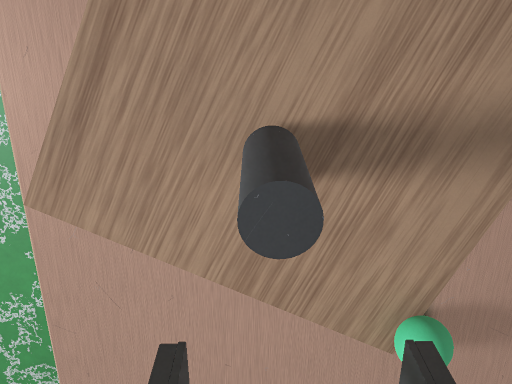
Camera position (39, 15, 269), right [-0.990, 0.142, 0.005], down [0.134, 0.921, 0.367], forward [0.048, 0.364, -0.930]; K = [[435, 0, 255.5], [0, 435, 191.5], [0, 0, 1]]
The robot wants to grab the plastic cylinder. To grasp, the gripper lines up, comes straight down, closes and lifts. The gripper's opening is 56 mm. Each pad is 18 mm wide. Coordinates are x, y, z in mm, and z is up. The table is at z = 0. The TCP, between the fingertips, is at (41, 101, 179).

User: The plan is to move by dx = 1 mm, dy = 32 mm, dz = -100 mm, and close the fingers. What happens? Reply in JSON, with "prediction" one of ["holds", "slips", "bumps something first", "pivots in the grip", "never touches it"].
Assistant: {"prediction": "never touches it"}

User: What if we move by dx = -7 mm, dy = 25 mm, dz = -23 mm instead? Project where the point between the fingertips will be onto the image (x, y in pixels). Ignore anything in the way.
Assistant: (316, 369)

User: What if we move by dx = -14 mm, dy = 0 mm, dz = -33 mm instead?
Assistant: (326, 289)
